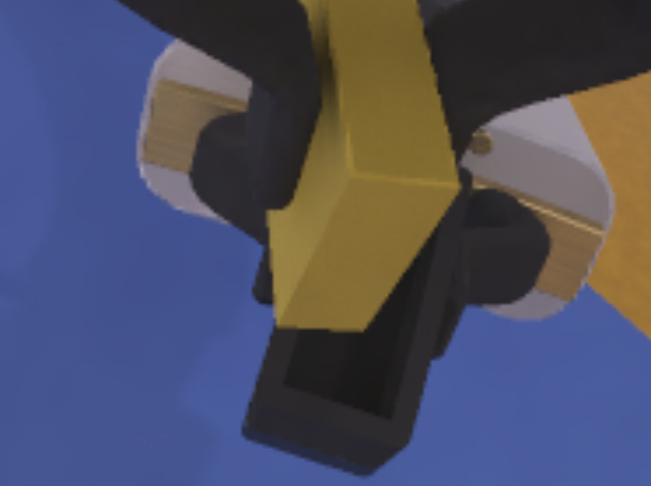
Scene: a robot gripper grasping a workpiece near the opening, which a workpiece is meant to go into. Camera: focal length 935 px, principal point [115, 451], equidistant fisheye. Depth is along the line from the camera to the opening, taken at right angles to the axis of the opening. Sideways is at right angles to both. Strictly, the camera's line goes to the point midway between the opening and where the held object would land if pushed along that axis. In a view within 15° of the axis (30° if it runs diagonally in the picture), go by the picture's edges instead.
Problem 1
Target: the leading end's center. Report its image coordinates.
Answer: [307, 210]

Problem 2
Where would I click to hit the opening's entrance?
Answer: [372, 276]

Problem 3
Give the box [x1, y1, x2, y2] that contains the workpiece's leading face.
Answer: [256, 105, 362, 332]

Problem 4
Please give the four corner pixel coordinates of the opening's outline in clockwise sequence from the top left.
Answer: [351, 147], [450, 181], [391, 421], [282, 384]

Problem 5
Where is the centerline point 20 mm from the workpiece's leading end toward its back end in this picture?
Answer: [350, 115]

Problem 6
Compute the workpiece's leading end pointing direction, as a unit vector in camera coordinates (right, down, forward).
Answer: [-0.06, 0.31, 0.95]

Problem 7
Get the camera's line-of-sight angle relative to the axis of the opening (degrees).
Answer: 26°

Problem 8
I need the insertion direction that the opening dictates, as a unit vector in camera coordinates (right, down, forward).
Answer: [0.05, 0.20, 0.98]

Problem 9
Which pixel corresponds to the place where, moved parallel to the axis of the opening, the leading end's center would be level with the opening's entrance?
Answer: [294, 251]

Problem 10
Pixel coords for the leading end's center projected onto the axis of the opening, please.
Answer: [393, 239]

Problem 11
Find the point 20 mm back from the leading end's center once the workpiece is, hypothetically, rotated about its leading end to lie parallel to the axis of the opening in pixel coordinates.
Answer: [332, 131]

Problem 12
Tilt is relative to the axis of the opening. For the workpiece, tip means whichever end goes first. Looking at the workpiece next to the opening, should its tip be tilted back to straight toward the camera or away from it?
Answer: Its tip should be tilted back away from the camera.

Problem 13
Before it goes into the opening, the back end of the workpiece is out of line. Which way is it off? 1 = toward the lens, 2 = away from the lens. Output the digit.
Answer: 2

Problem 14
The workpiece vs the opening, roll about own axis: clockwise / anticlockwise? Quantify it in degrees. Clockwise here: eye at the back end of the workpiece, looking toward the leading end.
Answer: Anticlockwise, 19°

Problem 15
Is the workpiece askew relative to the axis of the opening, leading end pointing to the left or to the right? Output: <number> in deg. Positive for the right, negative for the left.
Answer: -3

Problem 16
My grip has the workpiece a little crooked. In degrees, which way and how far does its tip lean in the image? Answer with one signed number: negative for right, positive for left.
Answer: 3°
